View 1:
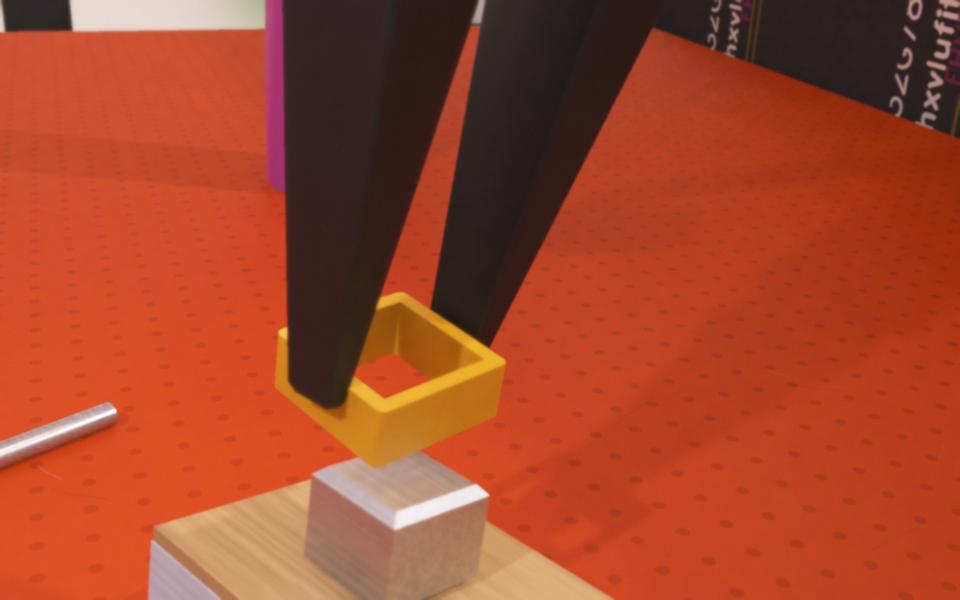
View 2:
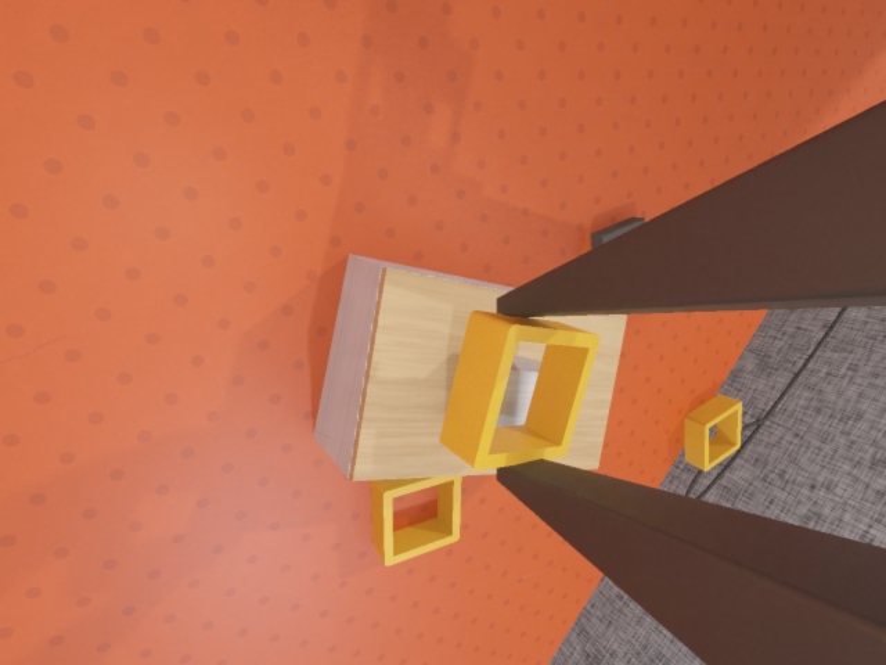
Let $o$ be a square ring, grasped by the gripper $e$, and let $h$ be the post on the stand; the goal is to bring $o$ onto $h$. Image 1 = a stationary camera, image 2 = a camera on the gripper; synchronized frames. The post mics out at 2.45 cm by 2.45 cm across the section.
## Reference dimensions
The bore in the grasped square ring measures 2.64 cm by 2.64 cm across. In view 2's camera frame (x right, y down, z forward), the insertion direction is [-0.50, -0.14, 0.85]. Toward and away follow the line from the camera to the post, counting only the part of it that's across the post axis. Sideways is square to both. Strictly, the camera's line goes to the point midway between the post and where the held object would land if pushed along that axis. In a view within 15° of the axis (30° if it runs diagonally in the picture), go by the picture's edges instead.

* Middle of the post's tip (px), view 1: (402, 475)
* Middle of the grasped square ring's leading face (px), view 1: (385, 400)
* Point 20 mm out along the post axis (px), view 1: (413, 380)
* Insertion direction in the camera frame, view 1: [-0.13, 0.94, 0.31]
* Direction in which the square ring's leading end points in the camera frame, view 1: [-0.15, 0.87, 0.48]
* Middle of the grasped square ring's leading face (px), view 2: (502, 379)
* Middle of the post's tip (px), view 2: (526, 407)
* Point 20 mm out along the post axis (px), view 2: (578, 428)
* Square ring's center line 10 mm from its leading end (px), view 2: (531, 393)
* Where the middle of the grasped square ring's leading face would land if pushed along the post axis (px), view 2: (486, 373)
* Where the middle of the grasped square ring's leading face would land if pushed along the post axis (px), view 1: (382, 433)
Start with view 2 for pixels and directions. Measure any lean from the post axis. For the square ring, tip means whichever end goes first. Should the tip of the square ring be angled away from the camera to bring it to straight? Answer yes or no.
yes
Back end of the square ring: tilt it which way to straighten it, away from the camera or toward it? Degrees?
Toward the camera, 10°
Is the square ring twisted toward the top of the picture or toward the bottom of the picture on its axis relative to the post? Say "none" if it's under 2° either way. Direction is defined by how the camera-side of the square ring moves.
none
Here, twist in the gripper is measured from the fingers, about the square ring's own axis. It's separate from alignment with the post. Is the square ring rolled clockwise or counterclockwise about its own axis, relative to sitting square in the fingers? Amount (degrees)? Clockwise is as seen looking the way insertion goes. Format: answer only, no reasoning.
4° clockwise
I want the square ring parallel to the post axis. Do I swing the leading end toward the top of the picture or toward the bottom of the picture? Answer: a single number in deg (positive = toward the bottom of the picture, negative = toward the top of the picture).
+5
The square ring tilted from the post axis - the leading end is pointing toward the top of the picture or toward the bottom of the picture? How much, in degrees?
5° up
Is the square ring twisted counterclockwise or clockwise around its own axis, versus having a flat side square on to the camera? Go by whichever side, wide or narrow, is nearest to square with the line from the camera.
Counterclockwise
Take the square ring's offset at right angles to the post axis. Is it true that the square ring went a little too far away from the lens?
No
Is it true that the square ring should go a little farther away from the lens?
Yes
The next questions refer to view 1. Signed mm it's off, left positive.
5.0 mm
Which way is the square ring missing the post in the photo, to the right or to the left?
It's missing it to the left.
